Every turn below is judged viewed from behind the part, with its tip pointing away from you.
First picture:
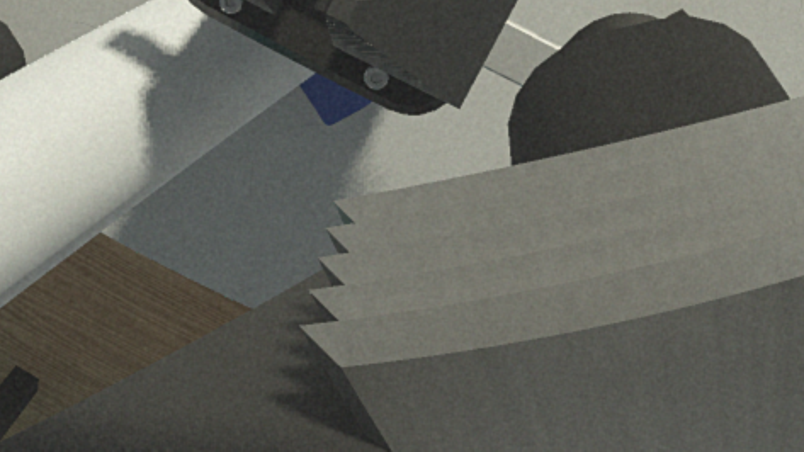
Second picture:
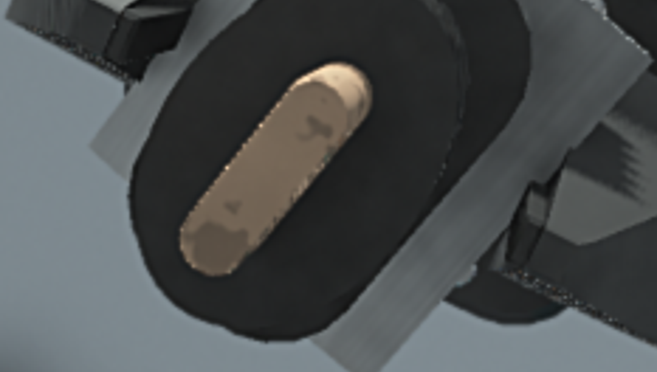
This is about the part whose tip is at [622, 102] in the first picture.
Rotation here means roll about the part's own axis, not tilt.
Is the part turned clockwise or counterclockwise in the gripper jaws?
counterclockwise
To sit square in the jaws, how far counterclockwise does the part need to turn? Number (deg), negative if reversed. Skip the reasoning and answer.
-14
